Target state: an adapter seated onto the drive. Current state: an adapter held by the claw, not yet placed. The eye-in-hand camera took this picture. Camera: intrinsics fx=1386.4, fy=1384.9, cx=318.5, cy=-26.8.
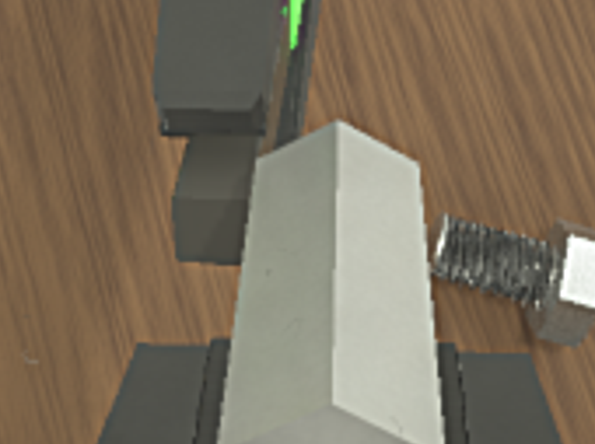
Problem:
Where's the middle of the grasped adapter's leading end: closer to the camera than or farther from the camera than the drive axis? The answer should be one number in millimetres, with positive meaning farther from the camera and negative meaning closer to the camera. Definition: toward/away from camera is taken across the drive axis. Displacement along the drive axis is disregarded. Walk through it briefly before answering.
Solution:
Leading end at (336, 201), drive at (213, 231)
Gap along the axis ≈ 1.4 mm
Pushed straight on, it lands at (337, 194)
Its miss has a component of 55.9 px closer to the camera
Scale that way ≈ 6.9 px/mm
Offset = 55.9 / 6.9 = 8.1 mm
Answer: -8.1
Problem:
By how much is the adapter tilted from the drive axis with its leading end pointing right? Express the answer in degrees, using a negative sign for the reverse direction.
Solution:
-2
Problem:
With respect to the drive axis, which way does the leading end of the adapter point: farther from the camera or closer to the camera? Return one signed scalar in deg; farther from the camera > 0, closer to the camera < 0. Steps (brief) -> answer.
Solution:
Leading end at (336, 201)
30 mm back along its center line: (332, 364)
If it were straight, that would be at (318, 395)
The difference has a component of 30.6 px closer to the camera
At about 7.94 px/mm, that's 30.6 / 7.94 = 3.9 mm
Its tail end leans asin(3.9 / 30) = 7° that way, so its leading end points farther from the camera
Answer: 7
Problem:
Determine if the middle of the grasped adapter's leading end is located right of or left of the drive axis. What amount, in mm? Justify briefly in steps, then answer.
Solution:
Leading end at (336, 201), drive at (213, 231)
Gap along the axis ≈ 1.4 mm
Pushed straight on, it lands at (337, 194)
Its miss has a component of 116.8 px right
Scale that way ≈ 8.63 px/mm
Offset = 116.8 / 8.63 = 13.5 mm
Answer: Right, 13.5 mm
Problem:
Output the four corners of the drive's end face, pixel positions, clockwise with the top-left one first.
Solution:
(170, 197), (251, 199), (255, 264), (176, 262)
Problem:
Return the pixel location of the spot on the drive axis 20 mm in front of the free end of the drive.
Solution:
(187, 351)
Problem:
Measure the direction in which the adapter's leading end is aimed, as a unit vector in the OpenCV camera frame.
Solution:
[0.02, -0.35, 0.94]
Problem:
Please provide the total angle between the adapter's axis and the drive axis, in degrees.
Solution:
8 deg
